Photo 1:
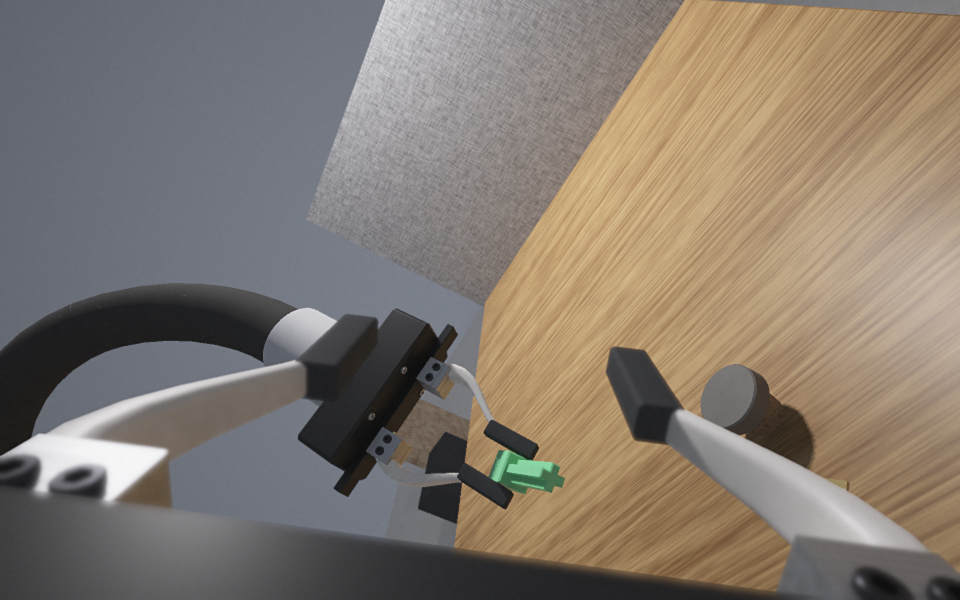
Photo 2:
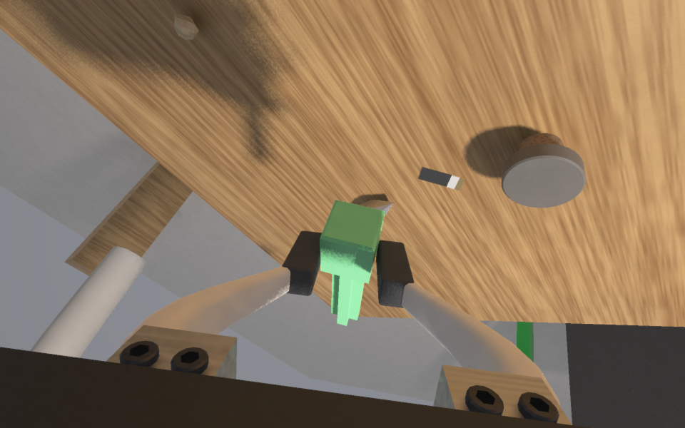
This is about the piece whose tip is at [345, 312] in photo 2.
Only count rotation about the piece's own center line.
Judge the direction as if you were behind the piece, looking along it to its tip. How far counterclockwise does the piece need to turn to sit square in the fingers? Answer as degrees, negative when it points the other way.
9

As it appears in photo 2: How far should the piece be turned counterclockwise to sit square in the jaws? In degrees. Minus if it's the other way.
9

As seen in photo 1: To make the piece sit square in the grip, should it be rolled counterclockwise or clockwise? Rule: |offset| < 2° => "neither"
Clockwise

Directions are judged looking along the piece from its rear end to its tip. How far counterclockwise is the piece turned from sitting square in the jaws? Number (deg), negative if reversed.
-9
